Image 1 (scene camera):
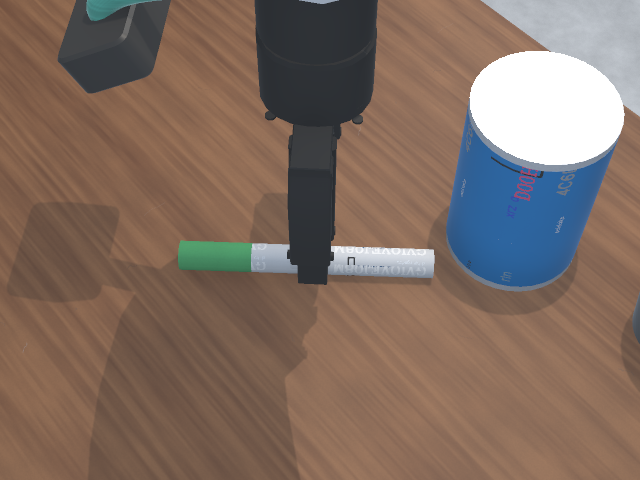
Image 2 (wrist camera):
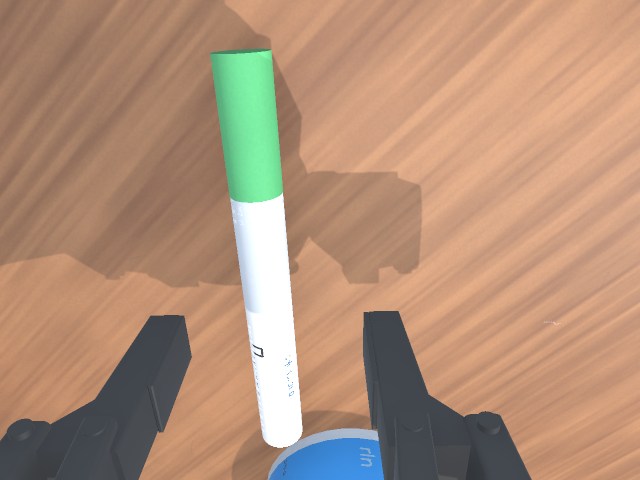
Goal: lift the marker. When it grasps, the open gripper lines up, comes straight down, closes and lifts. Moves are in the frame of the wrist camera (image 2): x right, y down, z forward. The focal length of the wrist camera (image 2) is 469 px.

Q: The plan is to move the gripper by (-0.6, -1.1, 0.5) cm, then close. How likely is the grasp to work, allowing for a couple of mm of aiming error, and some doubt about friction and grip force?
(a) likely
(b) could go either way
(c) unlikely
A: c

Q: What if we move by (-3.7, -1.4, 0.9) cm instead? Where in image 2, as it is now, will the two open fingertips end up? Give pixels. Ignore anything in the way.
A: (77, 285) and (241, 282)

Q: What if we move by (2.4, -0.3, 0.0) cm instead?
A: (269, 327) and (444, 323)

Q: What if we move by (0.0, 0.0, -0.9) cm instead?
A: (178, 343) and (366, 339)
